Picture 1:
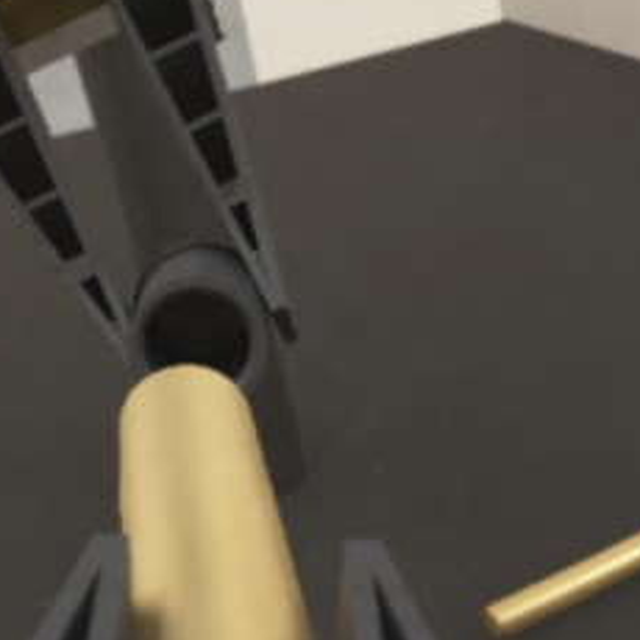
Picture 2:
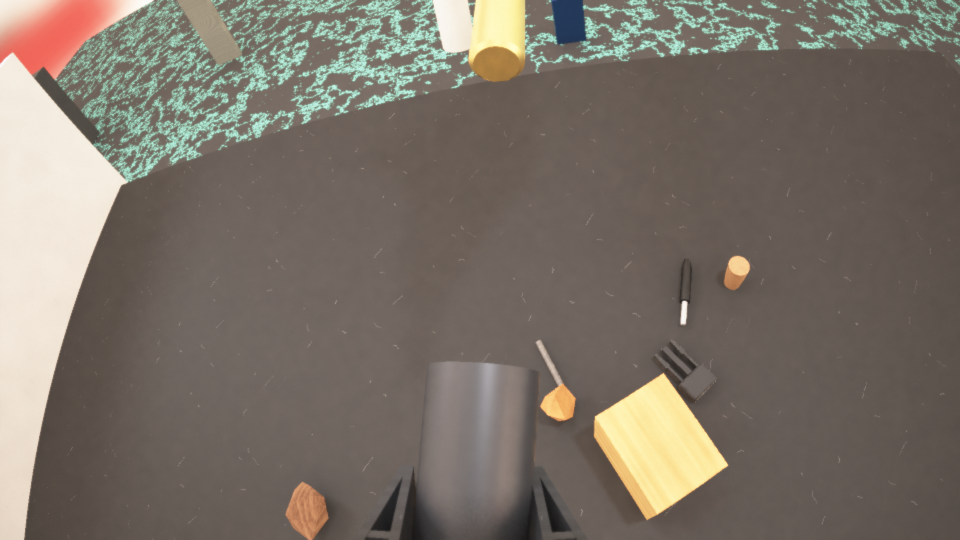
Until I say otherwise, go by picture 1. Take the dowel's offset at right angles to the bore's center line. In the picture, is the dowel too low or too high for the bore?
It's too high in the picture.
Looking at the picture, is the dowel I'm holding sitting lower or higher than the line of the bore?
higher
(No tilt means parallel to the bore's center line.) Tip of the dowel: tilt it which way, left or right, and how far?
4.3° to the right
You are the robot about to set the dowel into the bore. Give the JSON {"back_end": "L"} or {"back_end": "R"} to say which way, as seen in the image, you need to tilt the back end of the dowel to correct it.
{"back_end": "L"}
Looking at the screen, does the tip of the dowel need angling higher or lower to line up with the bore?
Lower
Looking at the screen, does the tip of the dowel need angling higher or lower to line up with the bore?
Lower
